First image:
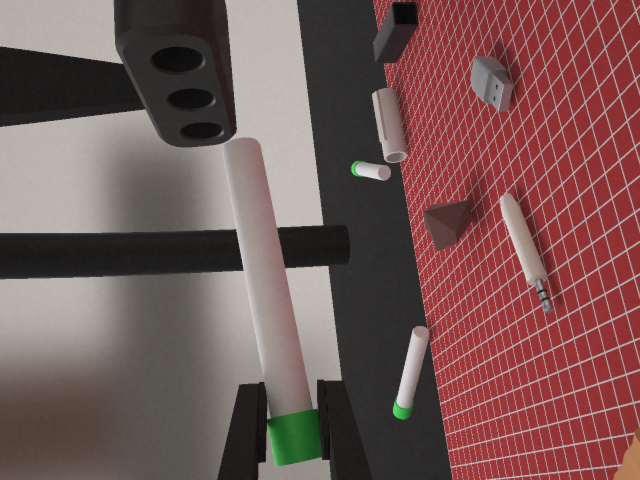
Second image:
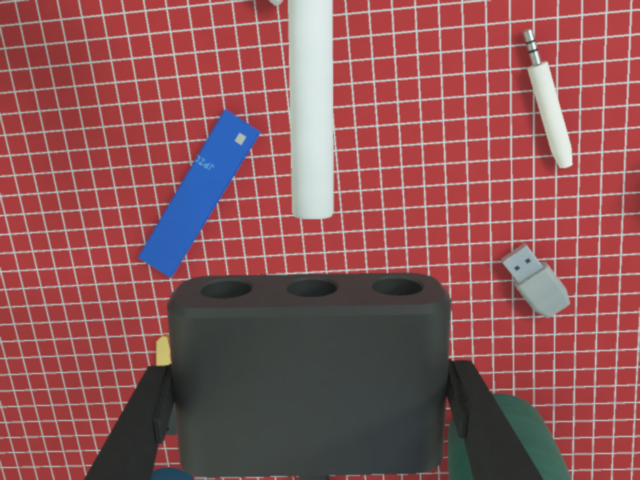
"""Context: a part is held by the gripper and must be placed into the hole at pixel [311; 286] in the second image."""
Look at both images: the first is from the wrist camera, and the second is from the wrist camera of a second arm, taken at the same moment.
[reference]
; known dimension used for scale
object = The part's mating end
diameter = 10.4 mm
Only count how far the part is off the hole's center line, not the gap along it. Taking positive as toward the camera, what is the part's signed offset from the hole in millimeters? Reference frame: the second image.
-12.2 mm
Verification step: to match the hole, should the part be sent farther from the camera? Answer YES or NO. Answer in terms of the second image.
NO
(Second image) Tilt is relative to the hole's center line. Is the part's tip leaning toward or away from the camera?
It's leaning toward the camera.
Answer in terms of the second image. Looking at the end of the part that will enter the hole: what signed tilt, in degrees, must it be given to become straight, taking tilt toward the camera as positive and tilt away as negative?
-5°
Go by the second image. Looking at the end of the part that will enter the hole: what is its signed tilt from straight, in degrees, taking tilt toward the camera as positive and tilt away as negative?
5°
